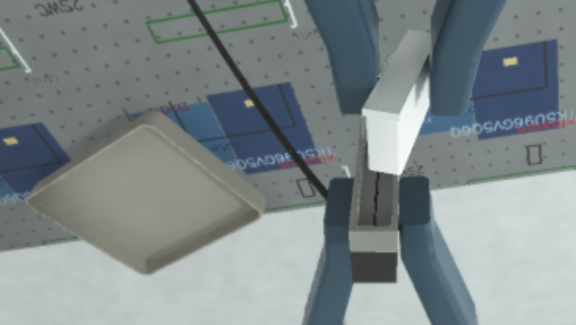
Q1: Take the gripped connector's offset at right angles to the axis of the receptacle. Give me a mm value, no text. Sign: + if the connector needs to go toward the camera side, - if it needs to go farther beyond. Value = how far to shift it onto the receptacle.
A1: 5.1
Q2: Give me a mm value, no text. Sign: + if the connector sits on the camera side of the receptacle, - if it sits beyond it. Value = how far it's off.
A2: -5.1
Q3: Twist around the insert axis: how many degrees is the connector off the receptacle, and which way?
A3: 15°, clockwise
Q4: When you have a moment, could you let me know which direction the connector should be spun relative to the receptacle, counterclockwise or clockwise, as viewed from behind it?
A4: Counterclockwise
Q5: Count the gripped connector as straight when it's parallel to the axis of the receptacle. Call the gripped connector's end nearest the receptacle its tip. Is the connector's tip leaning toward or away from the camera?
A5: It's leaning toward the camera.
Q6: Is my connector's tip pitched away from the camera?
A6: No.
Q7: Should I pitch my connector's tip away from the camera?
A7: Yes.
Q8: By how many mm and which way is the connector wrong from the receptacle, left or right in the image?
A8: 7.9 mm right
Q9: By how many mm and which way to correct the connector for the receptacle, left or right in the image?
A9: 7.9 mm left
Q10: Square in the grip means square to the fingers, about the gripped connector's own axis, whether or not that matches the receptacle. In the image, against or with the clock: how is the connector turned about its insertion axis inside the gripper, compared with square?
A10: with the clock
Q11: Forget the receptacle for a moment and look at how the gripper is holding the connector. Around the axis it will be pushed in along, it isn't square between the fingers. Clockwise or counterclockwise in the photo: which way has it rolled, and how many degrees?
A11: clockwise, 15 degrees
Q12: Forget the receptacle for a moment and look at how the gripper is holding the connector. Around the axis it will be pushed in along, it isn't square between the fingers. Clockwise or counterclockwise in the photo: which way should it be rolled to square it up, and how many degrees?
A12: counterclockwise, 15 degrees
